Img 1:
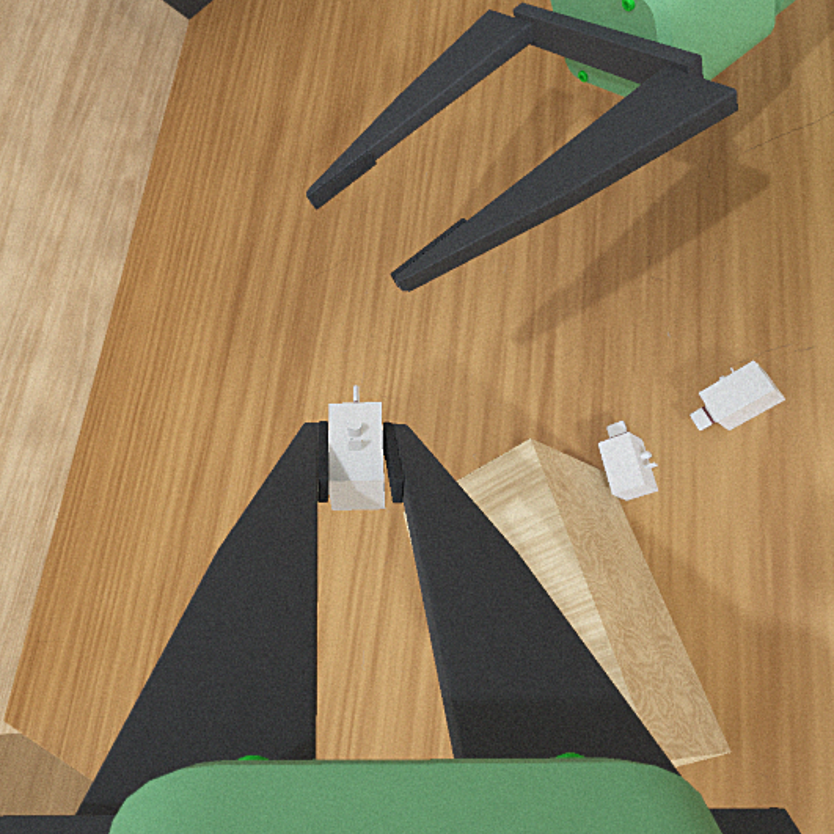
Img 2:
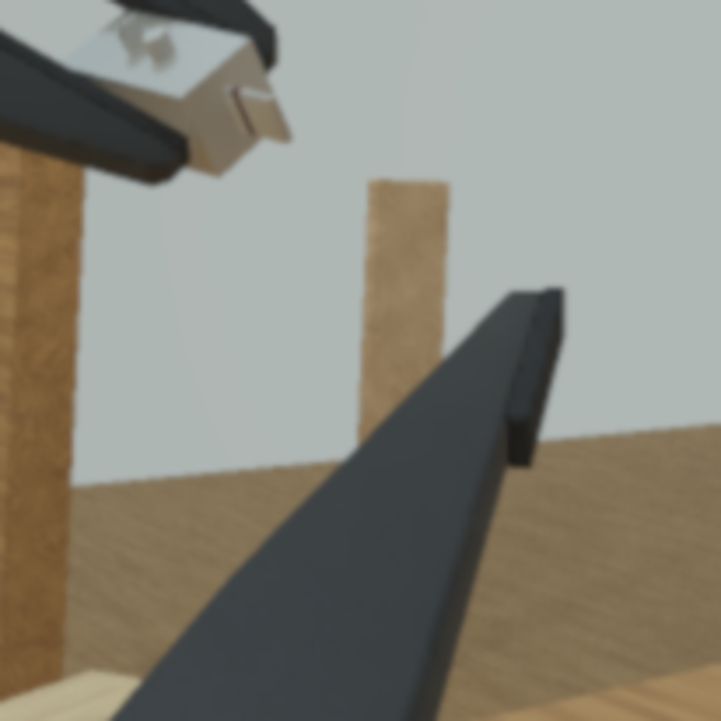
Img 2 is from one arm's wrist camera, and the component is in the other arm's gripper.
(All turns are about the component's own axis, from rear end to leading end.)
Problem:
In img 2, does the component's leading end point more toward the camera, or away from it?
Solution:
toward
